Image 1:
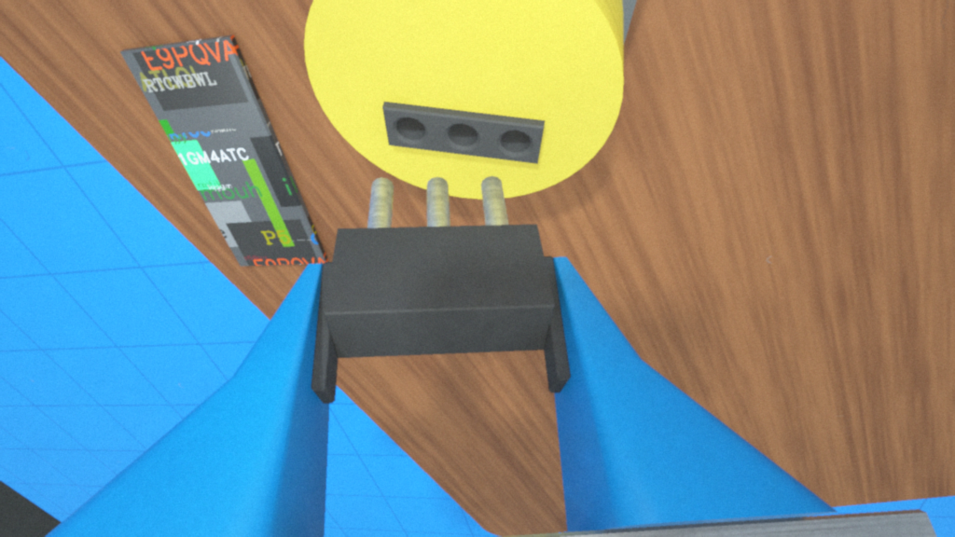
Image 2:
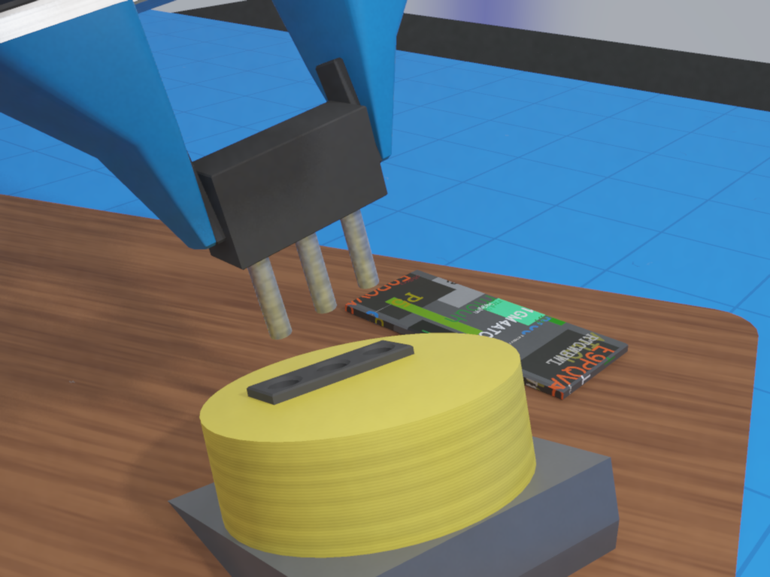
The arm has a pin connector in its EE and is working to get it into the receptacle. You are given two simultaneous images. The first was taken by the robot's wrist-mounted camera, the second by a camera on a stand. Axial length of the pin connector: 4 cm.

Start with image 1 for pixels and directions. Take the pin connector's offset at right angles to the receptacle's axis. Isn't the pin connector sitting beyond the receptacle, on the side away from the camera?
Yes

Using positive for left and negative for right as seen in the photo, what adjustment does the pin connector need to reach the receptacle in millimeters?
-2.9 mm

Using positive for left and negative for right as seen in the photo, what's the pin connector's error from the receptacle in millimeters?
+2.9 mm

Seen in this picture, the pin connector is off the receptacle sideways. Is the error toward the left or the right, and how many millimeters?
Toward the left, 2.9 mm

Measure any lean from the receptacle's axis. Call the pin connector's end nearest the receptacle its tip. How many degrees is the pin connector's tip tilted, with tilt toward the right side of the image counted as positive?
-9.7°

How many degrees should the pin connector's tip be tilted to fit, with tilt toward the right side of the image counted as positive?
9.7°

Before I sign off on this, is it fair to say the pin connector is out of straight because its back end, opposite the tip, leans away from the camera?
No

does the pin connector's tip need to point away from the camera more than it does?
no
